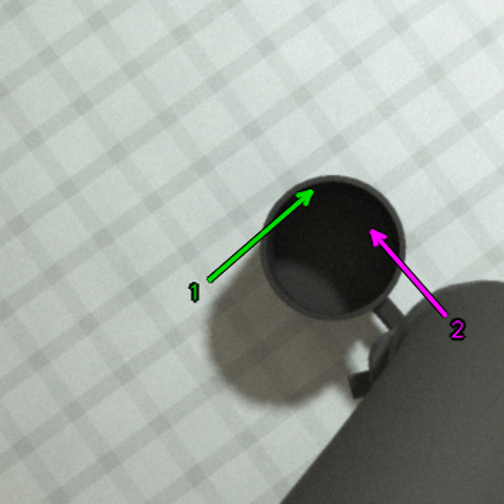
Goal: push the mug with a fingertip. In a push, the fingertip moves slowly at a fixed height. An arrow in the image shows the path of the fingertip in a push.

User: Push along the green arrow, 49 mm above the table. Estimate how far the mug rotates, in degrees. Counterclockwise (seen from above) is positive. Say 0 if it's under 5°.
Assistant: -53
